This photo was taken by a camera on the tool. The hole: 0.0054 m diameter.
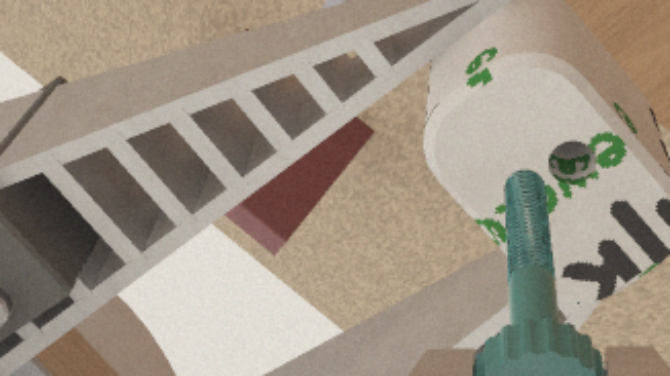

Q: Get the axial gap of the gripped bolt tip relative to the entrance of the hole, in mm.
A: 16.8 mm
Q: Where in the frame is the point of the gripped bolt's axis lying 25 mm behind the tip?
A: [537, 358]
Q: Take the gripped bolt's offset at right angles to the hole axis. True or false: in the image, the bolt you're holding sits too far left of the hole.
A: True
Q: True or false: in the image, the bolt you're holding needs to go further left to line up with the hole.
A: False
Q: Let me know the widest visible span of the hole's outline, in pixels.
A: 48 px
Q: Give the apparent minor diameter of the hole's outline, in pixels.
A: 43 px
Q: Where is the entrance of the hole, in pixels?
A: [572, 162]
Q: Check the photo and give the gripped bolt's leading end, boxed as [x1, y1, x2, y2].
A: [503, 168, 545, 205]
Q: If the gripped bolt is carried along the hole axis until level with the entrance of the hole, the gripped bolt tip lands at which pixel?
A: [518, 109]
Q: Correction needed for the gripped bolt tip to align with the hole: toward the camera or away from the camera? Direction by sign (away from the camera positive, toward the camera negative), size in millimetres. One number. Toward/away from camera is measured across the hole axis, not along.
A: 7.3
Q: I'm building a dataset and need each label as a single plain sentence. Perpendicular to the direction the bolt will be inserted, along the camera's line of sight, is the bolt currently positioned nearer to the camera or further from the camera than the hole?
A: It is positioned nearer to the camera.
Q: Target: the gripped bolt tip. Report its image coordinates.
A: [524, 186]
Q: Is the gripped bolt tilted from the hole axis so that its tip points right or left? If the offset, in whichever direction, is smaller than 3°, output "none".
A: none
